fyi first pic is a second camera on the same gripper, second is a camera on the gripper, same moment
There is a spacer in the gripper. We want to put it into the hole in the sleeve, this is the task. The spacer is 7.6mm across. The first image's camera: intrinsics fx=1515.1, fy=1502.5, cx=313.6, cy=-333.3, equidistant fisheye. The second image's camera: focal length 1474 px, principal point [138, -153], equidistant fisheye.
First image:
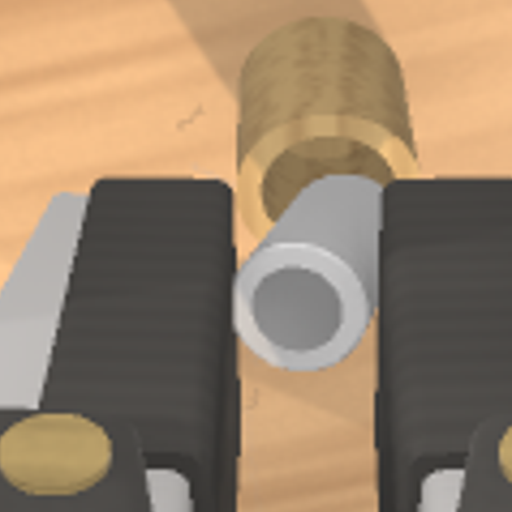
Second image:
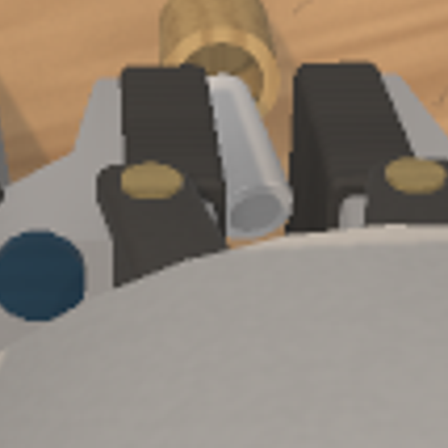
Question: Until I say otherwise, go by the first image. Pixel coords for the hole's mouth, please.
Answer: [328, 192]
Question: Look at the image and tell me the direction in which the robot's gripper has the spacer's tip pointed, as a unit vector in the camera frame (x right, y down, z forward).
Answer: [0.20, 0.07, 0.98]
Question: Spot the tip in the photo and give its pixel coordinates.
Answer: [346, 231]
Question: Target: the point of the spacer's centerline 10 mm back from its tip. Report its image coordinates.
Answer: [314, 282]
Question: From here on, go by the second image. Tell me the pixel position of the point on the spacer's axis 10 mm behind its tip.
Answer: [241, 176]
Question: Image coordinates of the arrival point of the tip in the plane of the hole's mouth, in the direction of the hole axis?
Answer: [210, 83]
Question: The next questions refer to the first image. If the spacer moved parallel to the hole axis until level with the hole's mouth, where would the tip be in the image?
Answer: [343, 191]
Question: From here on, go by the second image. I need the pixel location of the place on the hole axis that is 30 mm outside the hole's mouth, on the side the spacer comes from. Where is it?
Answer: [238, 240]
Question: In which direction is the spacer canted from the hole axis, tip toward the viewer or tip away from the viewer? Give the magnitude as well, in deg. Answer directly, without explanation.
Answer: 19° toward
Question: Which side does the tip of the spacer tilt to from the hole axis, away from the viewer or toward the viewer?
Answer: toward
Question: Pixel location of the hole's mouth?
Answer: [220, 83]
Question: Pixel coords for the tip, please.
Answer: [212, 104]
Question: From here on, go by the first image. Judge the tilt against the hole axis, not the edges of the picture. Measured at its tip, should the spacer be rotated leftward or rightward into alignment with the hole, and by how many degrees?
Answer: Leftward, 12°
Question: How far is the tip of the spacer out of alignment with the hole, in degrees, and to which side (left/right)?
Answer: 12 degrees, right
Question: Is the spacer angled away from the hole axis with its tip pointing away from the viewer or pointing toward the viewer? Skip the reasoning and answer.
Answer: away
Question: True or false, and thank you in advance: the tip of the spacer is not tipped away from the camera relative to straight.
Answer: False
